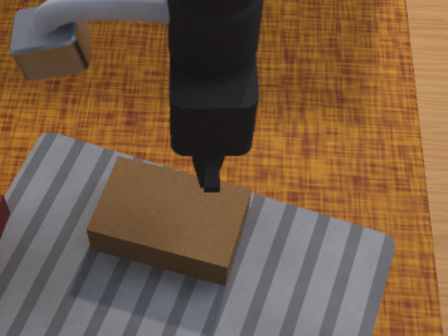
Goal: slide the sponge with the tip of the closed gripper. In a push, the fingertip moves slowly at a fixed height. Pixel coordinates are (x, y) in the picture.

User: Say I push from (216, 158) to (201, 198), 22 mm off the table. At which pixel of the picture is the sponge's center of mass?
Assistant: (170, 219)

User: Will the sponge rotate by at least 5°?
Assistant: Yes.
